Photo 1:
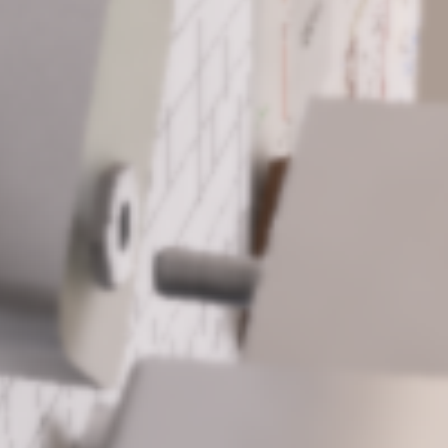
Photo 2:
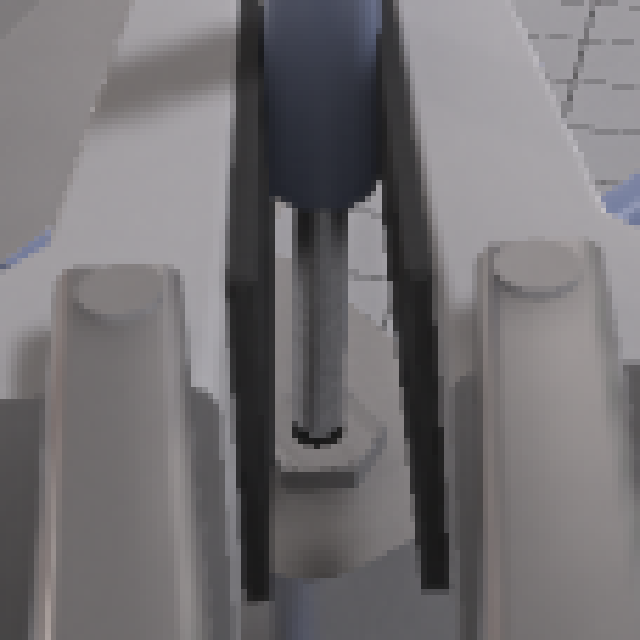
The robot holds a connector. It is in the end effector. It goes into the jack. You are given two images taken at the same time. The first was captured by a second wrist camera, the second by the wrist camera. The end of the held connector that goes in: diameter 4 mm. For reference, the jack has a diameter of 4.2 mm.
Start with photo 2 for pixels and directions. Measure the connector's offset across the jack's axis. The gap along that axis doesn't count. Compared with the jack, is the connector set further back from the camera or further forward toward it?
Further forward
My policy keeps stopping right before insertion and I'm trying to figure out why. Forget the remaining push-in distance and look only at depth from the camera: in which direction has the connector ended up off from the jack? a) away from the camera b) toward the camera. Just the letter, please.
b
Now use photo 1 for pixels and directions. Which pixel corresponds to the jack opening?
(123, 226)
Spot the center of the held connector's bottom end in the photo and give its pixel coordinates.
(155, 270)
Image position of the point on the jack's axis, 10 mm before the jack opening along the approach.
(250, 240)
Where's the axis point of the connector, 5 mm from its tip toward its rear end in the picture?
(220, 279)
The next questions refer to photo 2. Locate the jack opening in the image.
(318, 429)
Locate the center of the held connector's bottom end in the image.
(318, 422)
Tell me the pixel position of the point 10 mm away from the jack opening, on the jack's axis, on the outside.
(313, 300)
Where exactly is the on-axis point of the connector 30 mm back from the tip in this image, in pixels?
(322, 18)
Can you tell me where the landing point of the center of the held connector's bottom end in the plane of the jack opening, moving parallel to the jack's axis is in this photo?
(320, 469)
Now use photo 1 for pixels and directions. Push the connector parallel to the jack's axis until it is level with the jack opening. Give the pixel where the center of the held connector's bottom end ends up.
(110, 265)
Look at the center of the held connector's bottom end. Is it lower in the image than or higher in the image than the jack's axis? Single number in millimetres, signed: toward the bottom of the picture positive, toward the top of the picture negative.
+3.1
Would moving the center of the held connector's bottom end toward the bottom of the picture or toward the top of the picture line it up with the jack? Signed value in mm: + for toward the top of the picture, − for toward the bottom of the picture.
+3.1
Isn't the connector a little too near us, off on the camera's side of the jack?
Yes
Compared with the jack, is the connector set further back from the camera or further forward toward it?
Further forward
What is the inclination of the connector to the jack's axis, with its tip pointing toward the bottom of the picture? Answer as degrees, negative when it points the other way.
-2
